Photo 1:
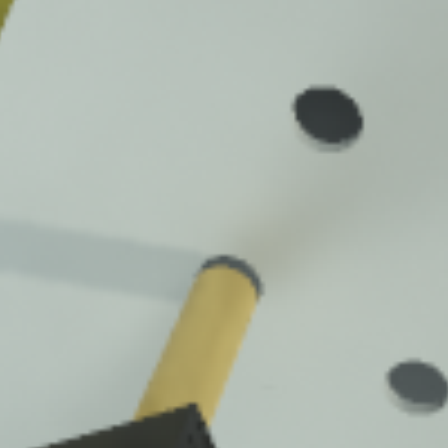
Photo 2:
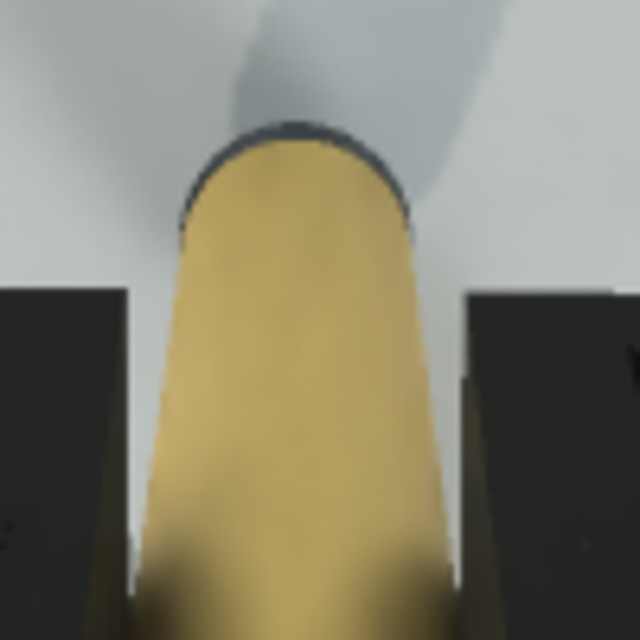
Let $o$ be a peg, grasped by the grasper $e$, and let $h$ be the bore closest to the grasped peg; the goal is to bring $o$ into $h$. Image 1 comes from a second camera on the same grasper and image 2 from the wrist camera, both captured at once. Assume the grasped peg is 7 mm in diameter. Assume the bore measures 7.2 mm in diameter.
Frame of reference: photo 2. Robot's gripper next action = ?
It's lined up and straight, so push it straight in.
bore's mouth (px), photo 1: (228, 284)
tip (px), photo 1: (224, 295)
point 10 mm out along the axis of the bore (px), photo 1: (203, 339)
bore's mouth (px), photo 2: (296, 239)
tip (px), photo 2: (296, 254)
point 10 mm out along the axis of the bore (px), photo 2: (296, 312)
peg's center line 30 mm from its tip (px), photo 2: (295, 575)
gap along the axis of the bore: 2 mm
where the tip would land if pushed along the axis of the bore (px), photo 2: (296, 241)
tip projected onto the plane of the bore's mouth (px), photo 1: (229, 284)
